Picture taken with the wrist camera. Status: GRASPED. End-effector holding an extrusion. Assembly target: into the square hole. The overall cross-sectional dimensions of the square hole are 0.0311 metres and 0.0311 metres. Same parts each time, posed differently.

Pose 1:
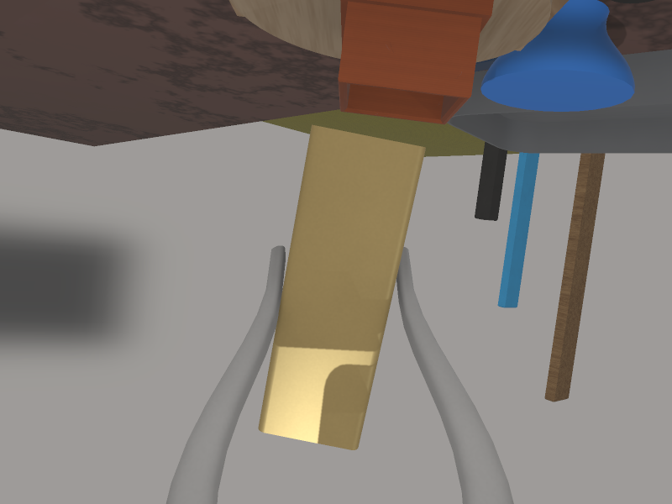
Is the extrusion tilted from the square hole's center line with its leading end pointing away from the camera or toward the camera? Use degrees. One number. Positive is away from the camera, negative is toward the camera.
-10

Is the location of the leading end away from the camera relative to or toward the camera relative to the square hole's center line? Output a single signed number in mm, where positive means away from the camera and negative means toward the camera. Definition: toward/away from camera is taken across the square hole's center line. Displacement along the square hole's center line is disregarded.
-11.0

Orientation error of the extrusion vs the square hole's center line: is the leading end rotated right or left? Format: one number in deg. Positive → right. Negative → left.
4

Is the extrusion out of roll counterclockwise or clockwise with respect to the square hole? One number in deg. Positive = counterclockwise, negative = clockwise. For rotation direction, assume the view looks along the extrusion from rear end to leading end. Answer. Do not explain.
0

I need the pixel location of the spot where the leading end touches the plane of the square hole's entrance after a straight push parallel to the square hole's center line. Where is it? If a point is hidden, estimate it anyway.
(373, 92)

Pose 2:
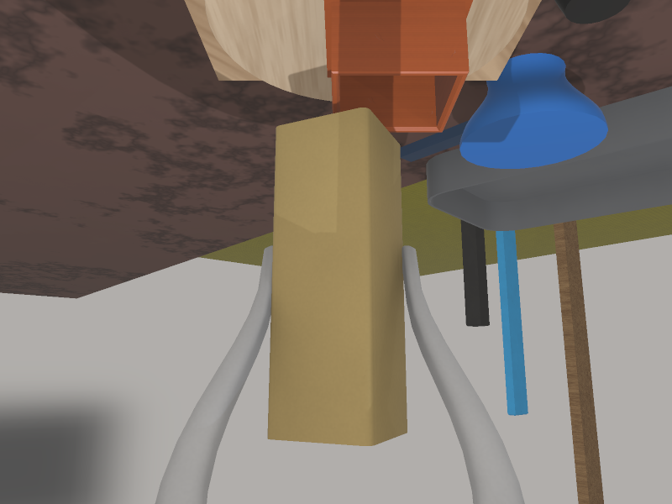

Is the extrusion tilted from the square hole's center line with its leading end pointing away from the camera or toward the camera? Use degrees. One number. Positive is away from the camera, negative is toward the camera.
0

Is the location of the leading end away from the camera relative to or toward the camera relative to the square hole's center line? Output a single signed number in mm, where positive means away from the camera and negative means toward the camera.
9.5

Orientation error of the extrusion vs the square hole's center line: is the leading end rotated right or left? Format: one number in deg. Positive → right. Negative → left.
0

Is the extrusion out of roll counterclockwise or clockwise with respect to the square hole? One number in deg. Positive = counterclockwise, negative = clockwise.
25

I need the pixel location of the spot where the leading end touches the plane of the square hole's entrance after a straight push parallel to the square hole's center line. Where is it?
(340, 122)

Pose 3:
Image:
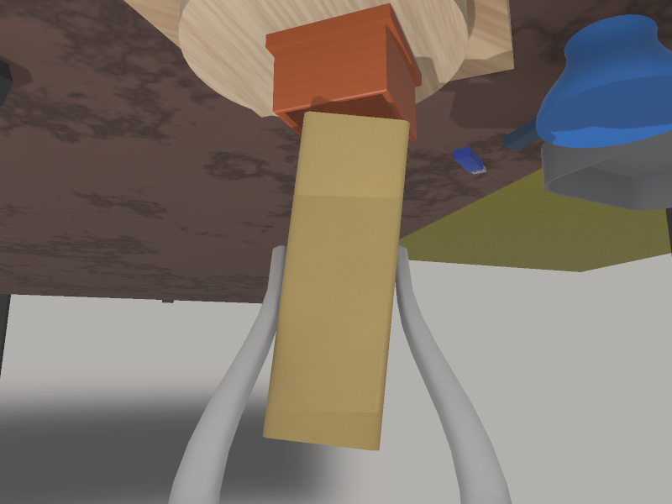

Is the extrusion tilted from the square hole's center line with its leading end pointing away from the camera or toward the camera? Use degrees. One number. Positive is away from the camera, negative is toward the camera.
-2

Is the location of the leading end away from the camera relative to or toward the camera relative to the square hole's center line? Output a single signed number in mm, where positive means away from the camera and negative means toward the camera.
-5.7

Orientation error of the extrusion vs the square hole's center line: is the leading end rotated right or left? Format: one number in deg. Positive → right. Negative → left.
6

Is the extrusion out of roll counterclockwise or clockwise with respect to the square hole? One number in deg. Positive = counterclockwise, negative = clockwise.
-20

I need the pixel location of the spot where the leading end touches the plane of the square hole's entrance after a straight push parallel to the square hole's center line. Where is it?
(356, 119)

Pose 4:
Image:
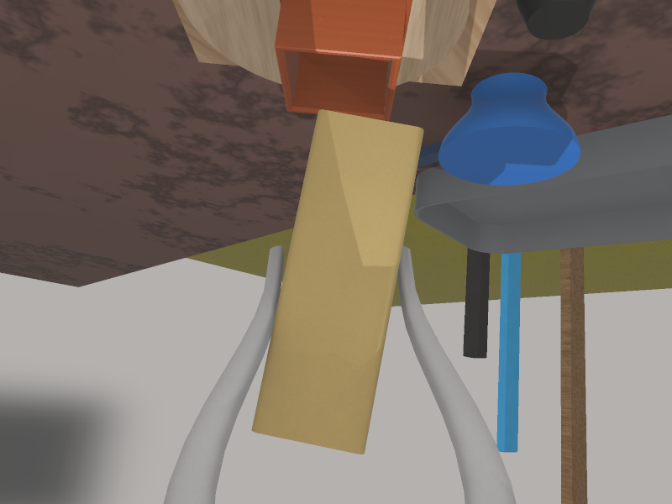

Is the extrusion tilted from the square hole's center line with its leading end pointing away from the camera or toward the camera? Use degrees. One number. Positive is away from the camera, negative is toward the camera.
-8

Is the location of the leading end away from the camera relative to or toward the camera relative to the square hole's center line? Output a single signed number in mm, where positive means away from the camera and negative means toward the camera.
-1.1

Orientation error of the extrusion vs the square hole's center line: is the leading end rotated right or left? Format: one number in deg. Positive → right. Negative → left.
5

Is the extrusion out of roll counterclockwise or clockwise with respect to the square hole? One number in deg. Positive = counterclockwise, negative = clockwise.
0

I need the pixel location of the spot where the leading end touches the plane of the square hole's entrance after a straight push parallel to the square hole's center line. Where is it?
(373, 89)

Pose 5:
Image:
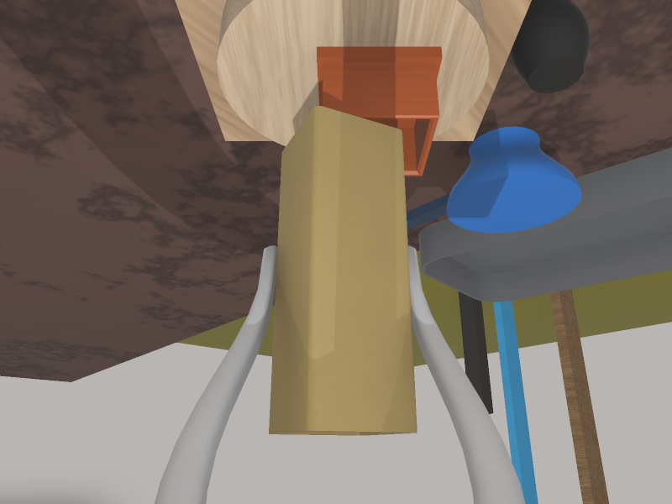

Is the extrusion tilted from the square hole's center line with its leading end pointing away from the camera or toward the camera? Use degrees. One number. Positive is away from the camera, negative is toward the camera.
-1

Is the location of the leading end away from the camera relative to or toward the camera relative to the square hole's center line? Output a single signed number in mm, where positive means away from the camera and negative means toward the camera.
-8.2

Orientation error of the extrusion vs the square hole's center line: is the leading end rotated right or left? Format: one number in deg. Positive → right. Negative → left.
0

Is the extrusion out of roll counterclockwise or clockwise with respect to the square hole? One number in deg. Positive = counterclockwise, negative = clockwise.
-26

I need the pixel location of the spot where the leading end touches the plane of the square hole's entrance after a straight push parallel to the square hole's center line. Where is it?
(340, 136)

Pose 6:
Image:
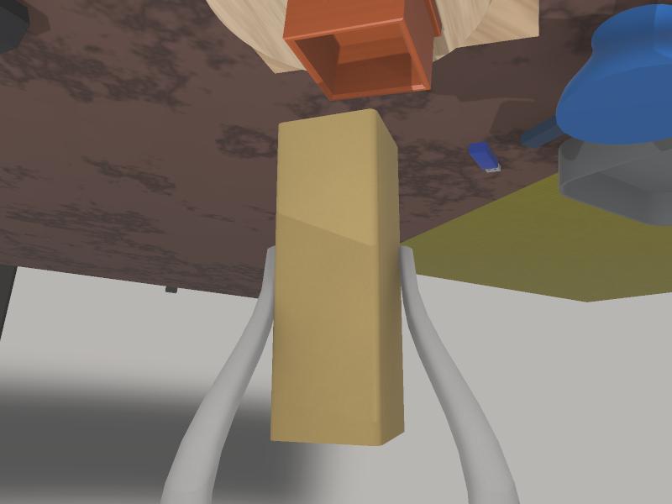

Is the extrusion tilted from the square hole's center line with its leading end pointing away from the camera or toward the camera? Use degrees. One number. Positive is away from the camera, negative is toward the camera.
-1

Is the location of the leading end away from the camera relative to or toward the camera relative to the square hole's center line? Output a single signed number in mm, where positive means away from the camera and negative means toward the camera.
6.6

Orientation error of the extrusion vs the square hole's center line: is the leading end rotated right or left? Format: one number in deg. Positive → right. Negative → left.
-5

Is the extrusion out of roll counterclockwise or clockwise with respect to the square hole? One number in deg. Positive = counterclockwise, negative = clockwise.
-2

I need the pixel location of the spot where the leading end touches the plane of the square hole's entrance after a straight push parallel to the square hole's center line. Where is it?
(346, 76)

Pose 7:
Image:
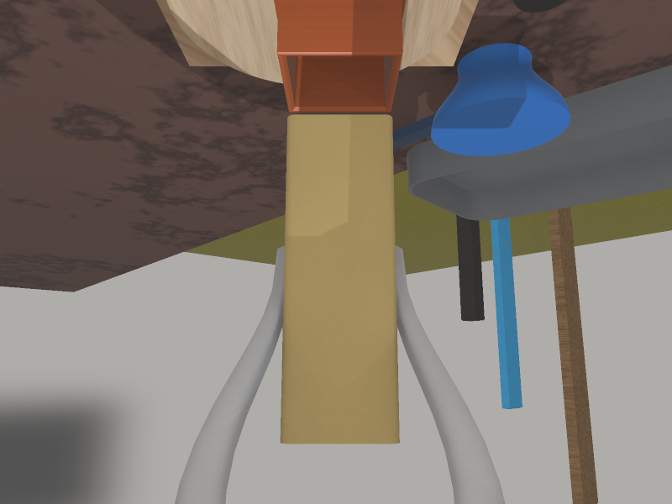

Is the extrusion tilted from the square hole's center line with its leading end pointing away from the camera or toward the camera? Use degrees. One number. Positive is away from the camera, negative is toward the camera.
0

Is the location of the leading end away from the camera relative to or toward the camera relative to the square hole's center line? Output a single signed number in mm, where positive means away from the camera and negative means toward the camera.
0.0

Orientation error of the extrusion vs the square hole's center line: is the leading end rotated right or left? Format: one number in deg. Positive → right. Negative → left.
0

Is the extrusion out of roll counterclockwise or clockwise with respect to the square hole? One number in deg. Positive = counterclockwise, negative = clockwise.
0

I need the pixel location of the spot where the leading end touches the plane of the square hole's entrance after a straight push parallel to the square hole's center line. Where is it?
(339, 86)
